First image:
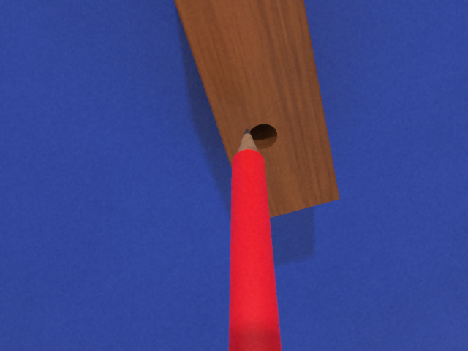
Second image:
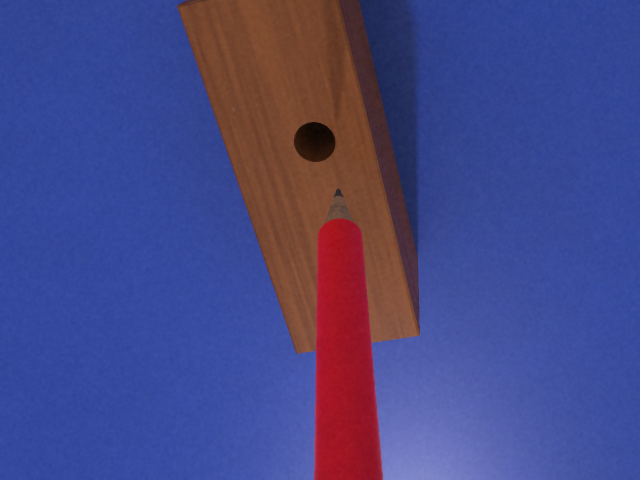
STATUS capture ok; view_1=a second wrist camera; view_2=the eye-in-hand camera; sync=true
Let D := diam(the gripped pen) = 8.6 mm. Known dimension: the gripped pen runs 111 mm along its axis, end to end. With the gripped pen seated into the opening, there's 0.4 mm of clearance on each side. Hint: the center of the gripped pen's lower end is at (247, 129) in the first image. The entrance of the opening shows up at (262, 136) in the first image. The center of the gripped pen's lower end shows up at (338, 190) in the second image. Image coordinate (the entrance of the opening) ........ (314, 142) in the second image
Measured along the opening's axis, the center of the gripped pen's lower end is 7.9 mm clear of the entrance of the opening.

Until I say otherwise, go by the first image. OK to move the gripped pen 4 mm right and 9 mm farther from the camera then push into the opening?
Not yet. Tilt the gripped pen's tail end 5° right and 6° farther from the camera, pivoting on its leading end. Then make that move, and guide it straight in.
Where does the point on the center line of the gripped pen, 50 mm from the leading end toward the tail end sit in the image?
(251, 240)
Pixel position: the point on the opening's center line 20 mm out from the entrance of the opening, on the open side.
(273, 174)
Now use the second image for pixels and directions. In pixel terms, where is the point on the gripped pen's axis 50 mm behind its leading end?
(343, 344)
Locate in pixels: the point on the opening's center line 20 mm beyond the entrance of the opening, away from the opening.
(302, 177)
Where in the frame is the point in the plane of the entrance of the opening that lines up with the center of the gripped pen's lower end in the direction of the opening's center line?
(341, 176)
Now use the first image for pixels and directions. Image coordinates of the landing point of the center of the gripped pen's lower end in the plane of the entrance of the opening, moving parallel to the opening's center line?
(243, 116)
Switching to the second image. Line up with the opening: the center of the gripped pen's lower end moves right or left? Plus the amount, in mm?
left, 8 mm
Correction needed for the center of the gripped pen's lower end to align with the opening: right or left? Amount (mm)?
left, 8 mm
